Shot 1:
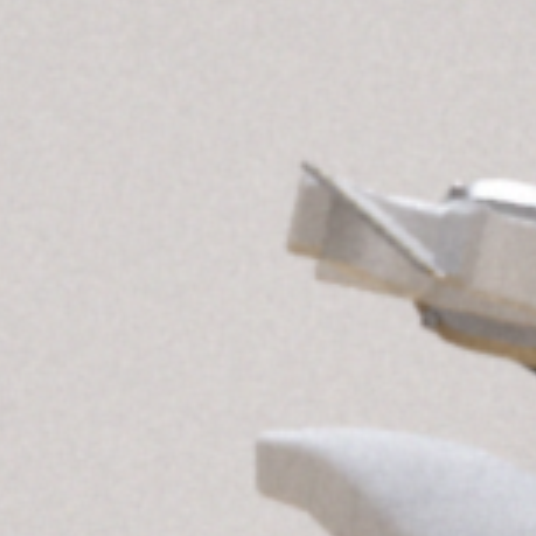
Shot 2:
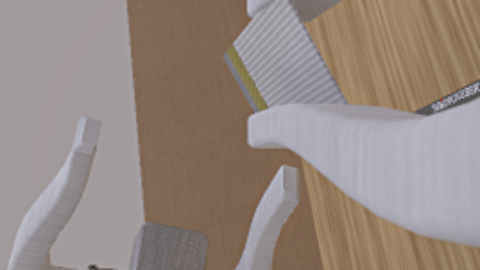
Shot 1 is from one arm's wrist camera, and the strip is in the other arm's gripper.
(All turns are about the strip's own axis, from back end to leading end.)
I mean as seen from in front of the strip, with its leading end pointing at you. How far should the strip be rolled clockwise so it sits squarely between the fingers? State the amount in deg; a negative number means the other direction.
-29

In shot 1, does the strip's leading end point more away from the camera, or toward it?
Toward
